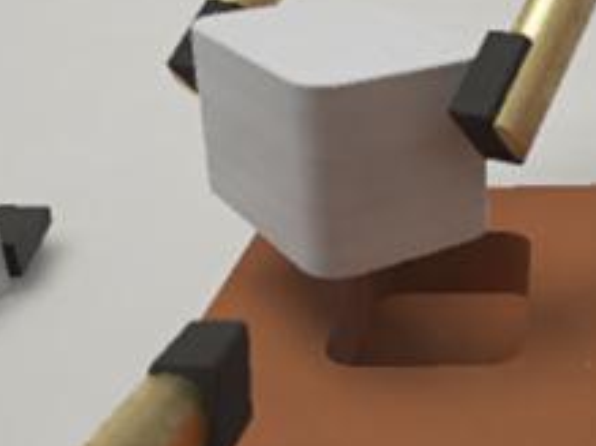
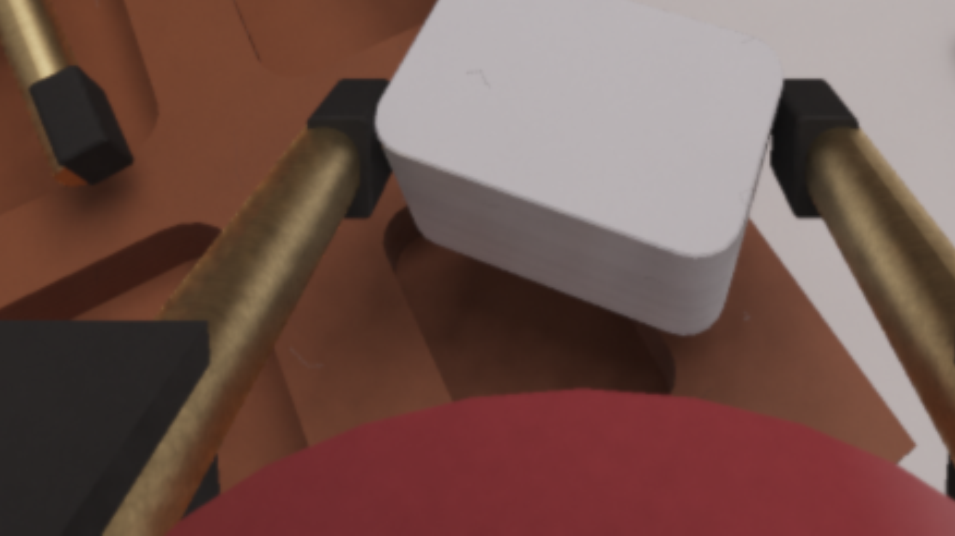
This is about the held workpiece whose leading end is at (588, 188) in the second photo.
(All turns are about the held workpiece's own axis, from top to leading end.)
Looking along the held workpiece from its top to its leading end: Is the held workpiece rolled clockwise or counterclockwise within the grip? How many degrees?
Clockwise, 21°
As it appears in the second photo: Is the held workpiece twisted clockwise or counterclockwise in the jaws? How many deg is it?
Clockwise, 21°
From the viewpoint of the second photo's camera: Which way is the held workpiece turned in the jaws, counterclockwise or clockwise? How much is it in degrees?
Clockwise, 21°
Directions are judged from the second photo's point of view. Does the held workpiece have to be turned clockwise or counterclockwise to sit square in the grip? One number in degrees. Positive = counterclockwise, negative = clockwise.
21
